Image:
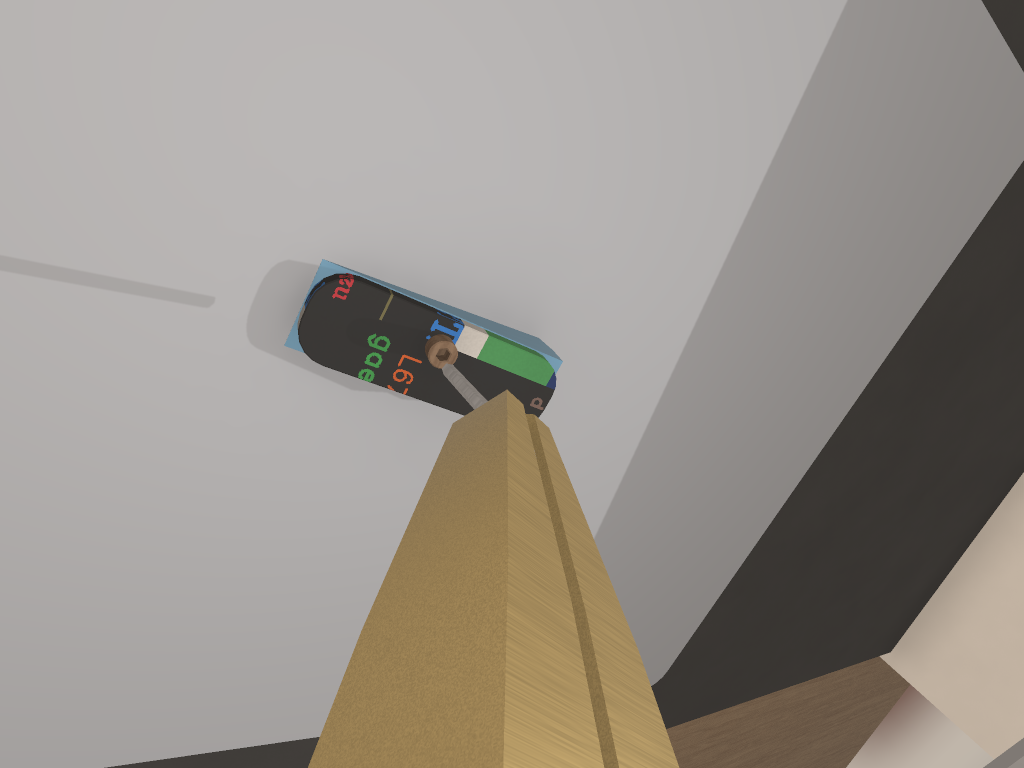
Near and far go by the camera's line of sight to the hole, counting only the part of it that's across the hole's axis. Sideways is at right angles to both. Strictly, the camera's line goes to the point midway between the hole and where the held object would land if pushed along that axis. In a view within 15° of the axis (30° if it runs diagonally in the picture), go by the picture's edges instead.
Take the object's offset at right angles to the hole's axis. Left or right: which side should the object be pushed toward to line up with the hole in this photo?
right
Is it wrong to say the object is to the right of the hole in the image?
Yes
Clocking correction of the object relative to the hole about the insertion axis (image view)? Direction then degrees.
CCW 19 deg
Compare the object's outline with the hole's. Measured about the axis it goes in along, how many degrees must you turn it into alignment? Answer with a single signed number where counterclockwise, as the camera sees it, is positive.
+19 degrees
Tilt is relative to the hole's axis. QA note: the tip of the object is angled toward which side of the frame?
Left
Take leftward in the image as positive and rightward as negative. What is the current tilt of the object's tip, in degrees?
6°
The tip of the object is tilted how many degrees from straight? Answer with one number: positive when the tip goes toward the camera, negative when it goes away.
-5°
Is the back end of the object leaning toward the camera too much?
Yes
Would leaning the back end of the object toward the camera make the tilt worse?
Yes
